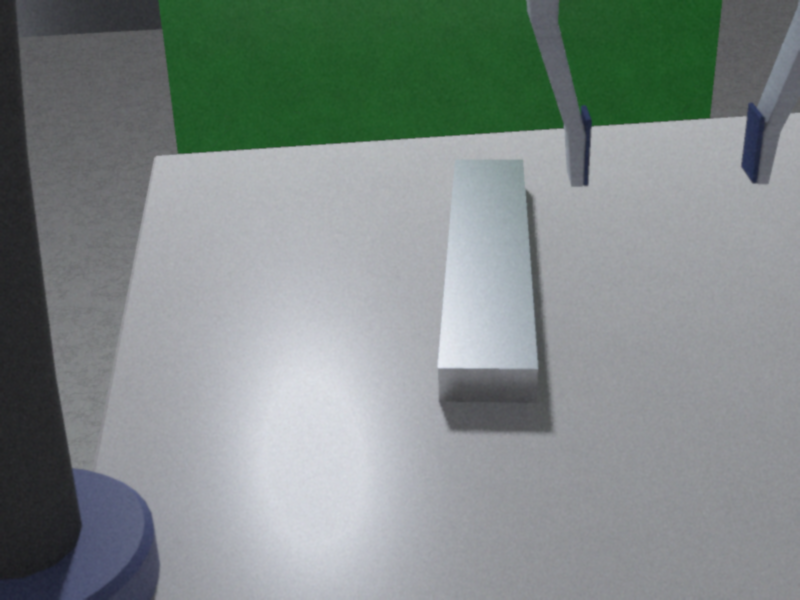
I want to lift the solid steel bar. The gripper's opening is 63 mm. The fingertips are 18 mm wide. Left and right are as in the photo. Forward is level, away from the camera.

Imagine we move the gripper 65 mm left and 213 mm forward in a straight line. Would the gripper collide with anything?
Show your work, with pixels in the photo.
Path of the gripper's tip: [665, 177] to [471, 42]
Height above the table: 101 mm to 101 mm
Nothing is in the way.
Answer: No
